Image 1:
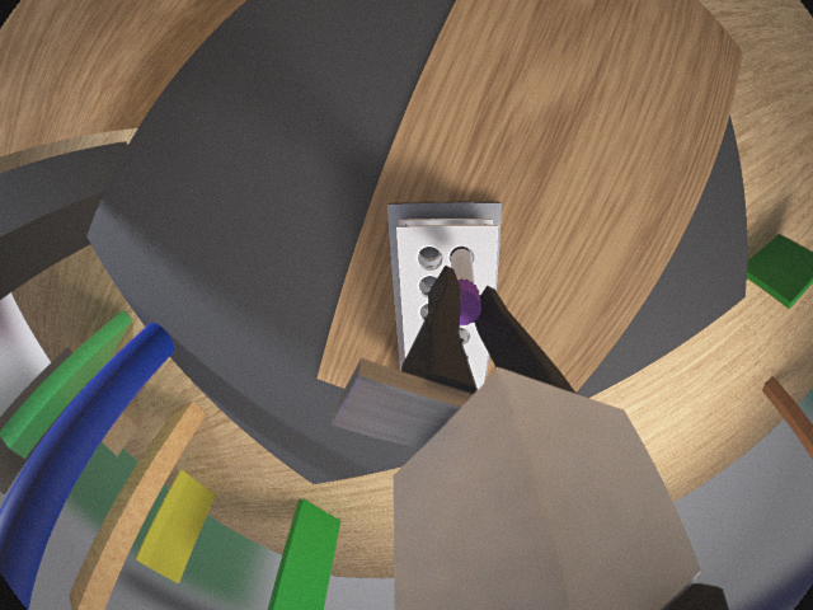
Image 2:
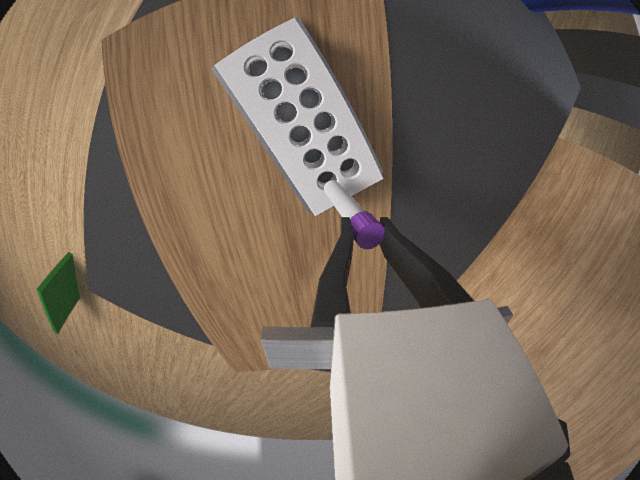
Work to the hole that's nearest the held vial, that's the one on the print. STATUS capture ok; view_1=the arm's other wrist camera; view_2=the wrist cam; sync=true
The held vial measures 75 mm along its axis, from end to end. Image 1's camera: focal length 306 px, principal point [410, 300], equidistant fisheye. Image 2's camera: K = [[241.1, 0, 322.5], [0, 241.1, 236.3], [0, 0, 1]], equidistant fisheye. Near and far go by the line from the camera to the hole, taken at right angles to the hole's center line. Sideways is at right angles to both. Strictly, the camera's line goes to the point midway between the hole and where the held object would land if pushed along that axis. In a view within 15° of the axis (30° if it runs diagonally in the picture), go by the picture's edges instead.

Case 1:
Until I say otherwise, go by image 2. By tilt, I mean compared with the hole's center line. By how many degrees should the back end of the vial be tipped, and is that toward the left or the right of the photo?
6°, toward the left.

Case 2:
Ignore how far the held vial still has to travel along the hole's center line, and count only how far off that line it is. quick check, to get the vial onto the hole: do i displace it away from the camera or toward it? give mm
toward the camera, 3 mm

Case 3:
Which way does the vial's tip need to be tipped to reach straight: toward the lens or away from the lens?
Away from the lens, by 3°.

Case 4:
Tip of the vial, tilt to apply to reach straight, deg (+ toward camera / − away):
-3°

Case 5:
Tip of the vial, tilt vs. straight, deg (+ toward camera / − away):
3°
